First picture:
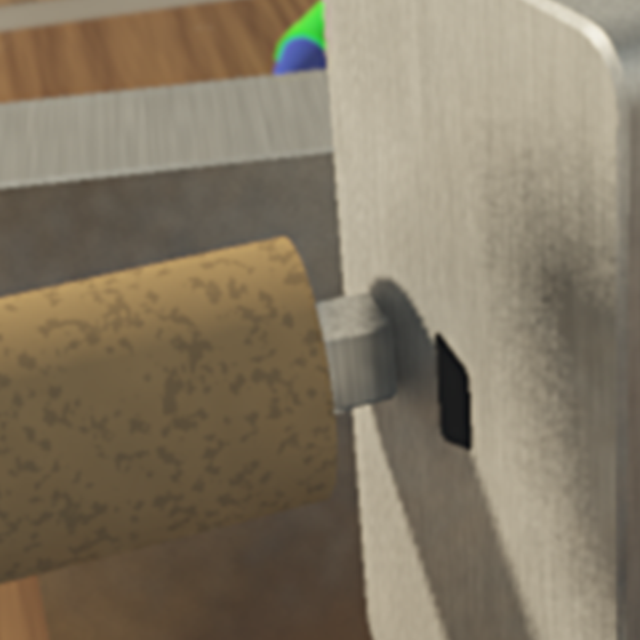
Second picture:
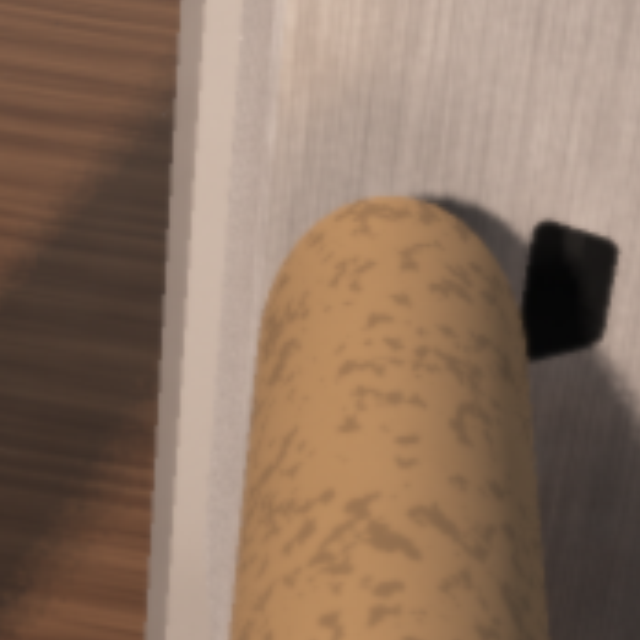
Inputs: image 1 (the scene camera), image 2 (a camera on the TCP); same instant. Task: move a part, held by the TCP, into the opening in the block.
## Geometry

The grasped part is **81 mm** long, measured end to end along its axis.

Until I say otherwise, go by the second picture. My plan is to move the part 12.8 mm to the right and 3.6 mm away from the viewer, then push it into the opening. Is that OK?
Not yet. Swing the part's tail end 7 degrees to the right and 3 degrees away from the viewer, pivoting on its tip. Roll it 7 degrees clockwise, as seen from its tail end. Then make that move, and guide it straight in.
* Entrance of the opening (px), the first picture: (454, 397)
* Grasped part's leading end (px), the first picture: (384, 351)
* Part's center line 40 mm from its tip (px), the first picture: (12, 439)
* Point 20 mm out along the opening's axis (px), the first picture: (275, 460)
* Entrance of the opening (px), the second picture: (567, 293)
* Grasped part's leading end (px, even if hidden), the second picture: (392, 305)
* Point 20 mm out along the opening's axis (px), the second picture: (620, 450)
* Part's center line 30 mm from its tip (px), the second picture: (390, 550)
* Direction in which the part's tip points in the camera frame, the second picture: [0.01, -0.52, 0.85]
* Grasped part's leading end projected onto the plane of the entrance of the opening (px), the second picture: (391, 301)
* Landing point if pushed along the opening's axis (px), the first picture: (389, 349)
